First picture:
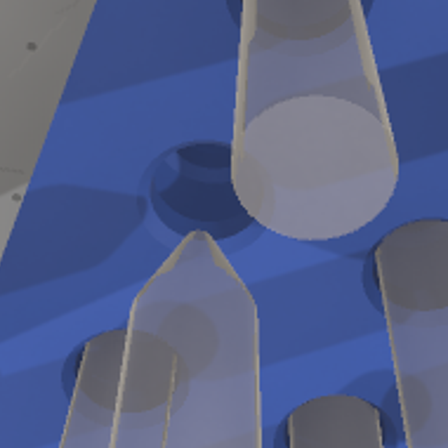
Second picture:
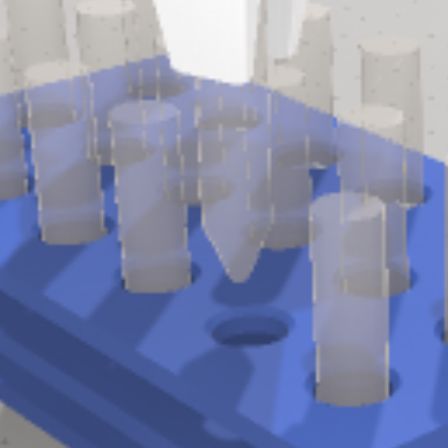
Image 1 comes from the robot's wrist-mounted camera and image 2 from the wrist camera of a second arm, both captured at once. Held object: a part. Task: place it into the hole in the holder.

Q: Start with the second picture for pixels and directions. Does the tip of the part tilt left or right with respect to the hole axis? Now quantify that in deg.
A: left, 1 degree
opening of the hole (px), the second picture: (249, 325)
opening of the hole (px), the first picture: (206, 200)
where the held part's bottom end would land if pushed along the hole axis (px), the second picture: (242, 324)

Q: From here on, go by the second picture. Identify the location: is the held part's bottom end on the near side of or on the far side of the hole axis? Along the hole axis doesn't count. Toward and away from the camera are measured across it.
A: far side

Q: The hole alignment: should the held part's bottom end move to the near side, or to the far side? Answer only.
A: near side
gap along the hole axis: 9.4 mm
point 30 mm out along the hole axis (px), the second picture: (240, 175)

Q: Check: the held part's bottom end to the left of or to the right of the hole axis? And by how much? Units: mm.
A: left, 1.4 mm

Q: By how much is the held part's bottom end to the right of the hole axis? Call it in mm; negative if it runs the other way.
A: -1.4

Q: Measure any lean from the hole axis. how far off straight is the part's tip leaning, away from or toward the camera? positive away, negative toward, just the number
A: -2°
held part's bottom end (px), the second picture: (239, 278)
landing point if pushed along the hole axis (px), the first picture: (204, 189)
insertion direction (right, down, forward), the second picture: [-0.03, 0.90, 0.44]
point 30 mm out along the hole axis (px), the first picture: (181, 417)
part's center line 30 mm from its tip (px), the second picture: (233, 122)
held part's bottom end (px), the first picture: (198, 242)
